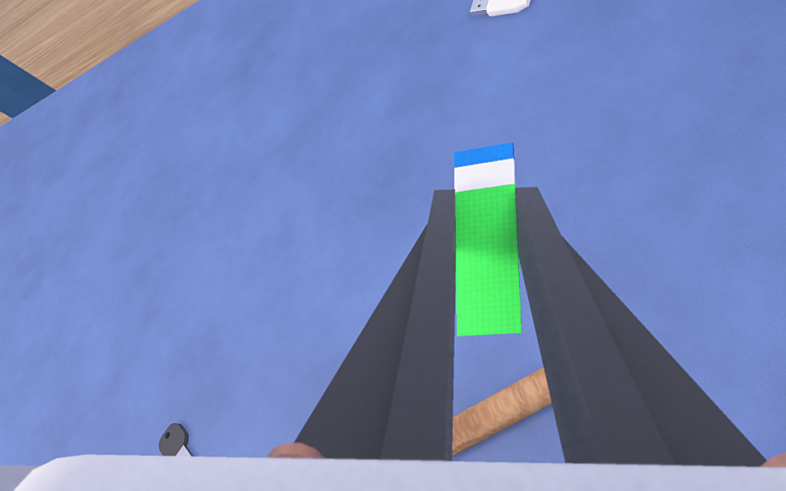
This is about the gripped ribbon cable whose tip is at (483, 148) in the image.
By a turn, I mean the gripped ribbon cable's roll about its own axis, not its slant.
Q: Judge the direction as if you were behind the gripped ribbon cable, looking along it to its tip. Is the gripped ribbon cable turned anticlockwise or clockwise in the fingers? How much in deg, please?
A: Anticlockwise, 17°
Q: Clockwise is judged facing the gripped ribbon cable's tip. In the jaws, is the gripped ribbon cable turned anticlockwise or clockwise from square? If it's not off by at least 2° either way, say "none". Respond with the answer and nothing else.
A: Clockwise
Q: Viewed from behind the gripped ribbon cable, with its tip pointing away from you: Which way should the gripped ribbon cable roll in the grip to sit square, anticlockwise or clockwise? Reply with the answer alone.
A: Clockwise
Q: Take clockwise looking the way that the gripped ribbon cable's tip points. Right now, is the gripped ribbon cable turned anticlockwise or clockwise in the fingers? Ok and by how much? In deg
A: Anticlockwise, 17°
